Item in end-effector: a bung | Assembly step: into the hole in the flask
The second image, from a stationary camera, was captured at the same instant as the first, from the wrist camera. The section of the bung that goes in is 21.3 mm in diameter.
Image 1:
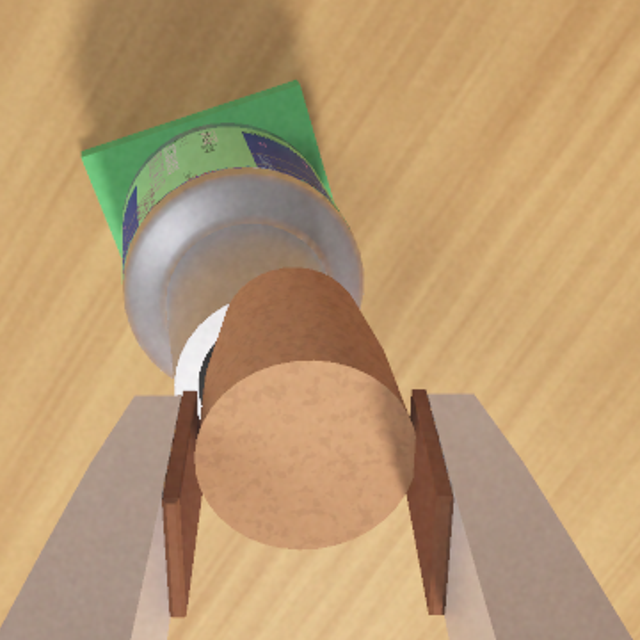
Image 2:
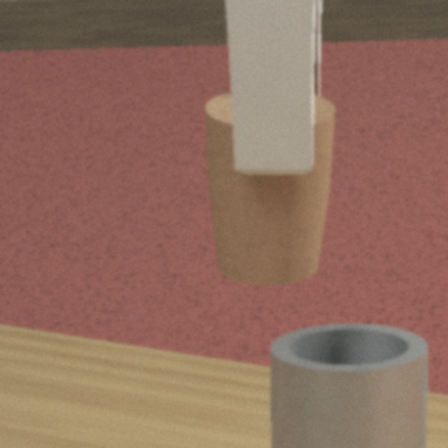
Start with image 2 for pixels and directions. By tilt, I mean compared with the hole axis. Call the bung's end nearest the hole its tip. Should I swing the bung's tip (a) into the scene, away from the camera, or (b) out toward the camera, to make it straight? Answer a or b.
b
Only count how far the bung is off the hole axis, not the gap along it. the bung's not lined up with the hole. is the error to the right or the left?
to the left
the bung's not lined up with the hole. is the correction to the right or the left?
to the right
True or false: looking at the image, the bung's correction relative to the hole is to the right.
True
